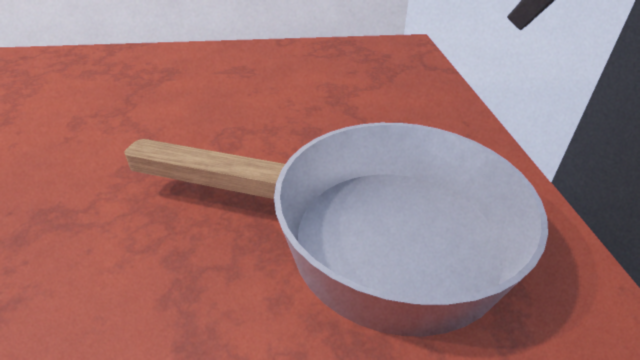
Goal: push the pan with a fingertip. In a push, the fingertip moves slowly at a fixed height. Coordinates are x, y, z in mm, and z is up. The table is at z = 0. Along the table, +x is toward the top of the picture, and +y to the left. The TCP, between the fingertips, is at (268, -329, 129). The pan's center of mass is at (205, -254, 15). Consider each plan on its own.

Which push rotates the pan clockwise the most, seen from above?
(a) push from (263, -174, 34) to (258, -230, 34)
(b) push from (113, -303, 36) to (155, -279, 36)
(a)

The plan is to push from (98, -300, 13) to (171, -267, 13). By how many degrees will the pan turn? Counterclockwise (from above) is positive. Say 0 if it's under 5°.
0

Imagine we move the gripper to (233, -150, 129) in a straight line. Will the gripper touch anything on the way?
No.
